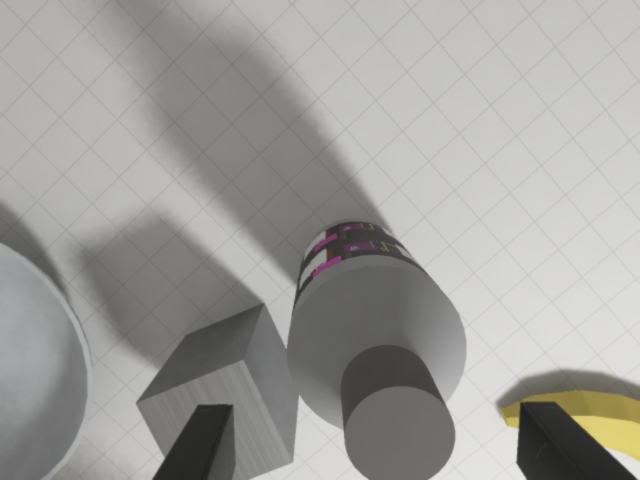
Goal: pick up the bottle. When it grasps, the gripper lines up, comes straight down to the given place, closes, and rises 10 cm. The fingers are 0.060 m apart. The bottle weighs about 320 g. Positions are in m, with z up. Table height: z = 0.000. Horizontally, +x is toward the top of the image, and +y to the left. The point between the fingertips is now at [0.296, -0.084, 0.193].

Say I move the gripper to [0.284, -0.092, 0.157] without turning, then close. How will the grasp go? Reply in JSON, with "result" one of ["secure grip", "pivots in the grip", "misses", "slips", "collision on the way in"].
{"result": "secure grip"}

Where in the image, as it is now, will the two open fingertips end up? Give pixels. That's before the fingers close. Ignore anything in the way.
[284, 402] and [493, 400]
